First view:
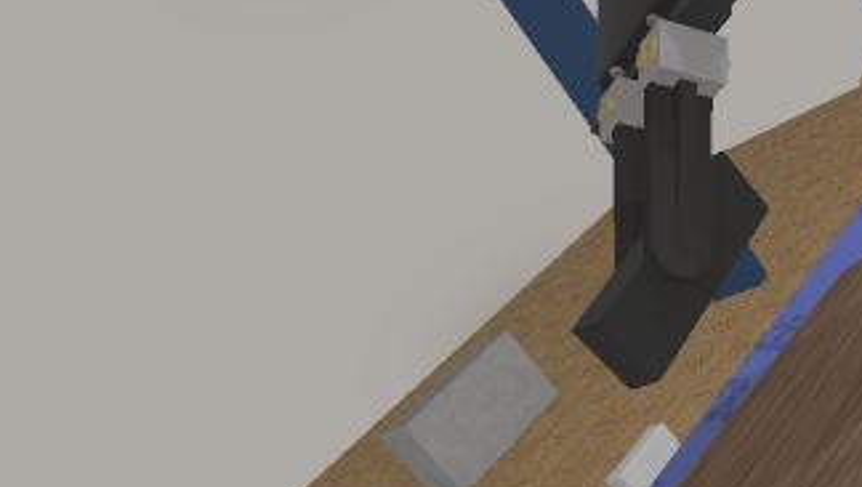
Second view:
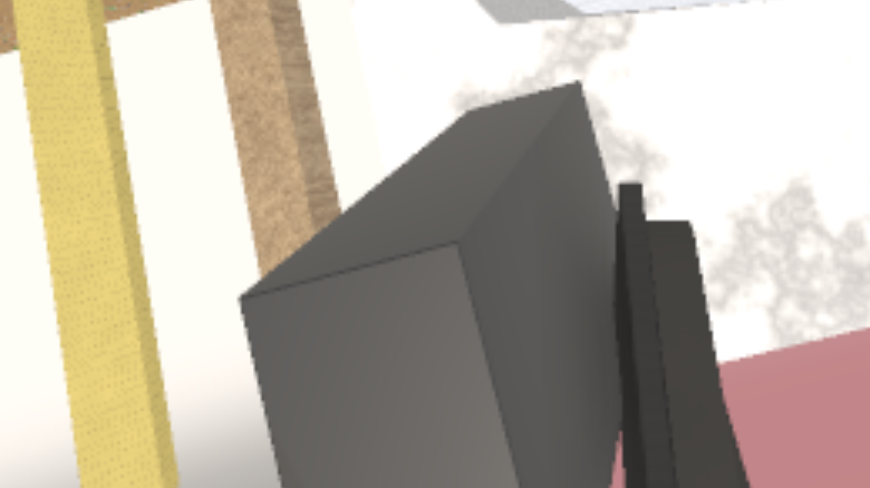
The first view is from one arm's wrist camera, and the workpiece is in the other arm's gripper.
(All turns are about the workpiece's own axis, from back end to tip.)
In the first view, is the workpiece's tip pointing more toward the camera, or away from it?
toward

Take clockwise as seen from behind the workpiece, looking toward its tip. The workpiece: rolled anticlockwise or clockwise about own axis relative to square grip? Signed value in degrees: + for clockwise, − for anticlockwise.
-16

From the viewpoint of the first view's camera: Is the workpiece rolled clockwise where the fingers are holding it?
yes

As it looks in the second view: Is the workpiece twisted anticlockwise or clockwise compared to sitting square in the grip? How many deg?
16 deg anticlockwise
